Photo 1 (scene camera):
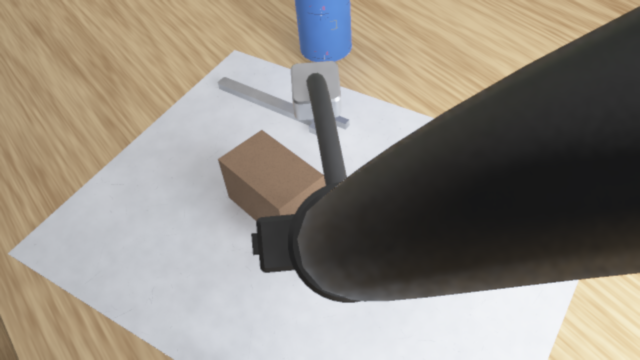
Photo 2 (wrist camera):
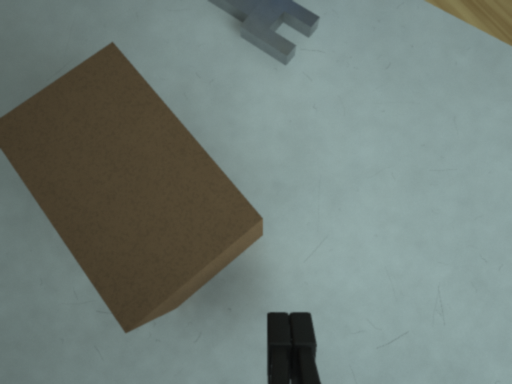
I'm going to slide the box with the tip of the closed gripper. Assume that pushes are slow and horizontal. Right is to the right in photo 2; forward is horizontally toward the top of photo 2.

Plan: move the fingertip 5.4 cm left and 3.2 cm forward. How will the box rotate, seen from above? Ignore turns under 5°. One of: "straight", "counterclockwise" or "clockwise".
clockwise

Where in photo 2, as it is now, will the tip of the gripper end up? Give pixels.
[159, 249]

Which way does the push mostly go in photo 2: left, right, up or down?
left

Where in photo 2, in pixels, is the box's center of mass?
[148, 190]

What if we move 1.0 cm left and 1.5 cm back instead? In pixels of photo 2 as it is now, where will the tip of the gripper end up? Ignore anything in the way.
[262, 373]

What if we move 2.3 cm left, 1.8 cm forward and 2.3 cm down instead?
[236, 283]

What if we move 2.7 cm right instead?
[356, 332]
